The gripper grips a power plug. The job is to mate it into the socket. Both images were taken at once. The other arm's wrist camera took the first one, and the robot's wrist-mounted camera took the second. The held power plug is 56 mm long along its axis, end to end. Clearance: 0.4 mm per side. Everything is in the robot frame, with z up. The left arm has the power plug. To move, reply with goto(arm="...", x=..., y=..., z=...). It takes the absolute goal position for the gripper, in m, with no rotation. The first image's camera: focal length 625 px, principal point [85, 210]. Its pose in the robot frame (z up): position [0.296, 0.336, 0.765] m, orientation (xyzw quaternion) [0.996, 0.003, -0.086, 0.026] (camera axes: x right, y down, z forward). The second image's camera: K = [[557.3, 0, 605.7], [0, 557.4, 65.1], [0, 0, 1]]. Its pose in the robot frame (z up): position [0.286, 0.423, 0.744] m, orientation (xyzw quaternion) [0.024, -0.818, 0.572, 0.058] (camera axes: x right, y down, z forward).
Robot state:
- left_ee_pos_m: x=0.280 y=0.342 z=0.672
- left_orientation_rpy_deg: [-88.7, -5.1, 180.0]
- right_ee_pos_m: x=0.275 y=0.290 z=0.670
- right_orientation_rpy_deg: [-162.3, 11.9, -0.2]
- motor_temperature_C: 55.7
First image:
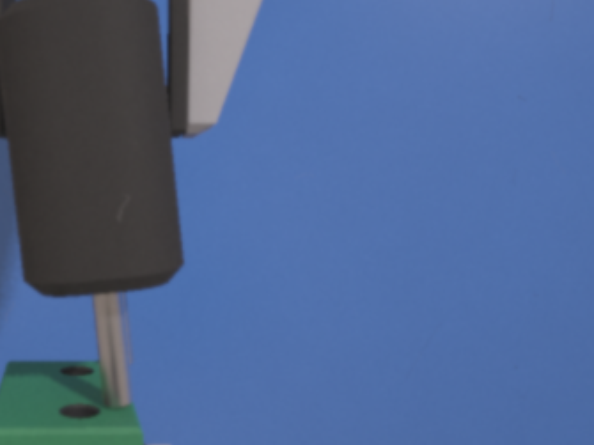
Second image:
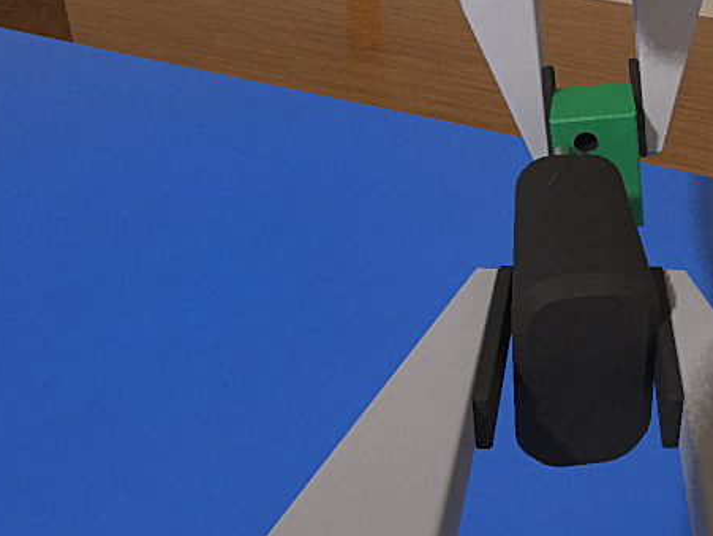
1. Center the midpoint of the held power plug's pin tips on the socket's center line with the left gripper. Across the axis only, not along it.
goto(arm="left", x=0.274, y=0.342, z=0.675)
